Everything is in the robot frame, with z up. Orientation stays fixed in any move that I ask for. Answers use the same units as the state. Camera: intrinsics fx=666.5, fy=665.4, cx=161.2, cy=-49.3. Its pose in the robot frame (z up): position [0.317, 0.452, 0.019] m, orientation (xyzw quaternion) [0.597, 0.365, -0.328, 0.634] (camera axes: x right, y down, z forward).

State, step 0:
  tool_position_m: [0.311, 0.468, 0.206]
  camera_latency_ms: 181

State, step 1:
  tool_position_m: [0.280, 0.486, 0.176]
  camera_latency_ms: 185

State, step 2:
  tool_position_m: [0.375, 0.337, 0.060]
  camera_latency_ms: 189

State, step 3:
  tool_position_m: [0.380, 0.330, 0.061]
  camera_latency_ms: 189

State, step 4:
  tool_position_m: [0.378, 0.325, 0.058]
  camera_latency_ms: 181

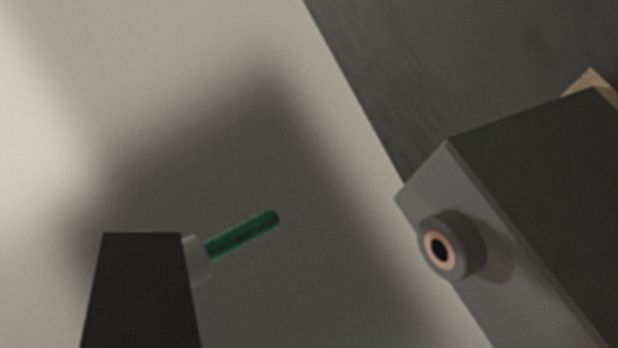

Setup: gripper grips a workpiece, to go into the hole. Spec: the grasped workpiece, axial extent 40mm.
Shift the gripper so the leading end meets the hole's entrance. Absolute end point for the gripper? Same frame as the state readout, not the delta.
[0.392, 0.340, 0.034]
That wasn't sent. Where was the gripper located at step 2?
[0.375, 0.337, 0.060]
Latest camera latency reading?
181 ms
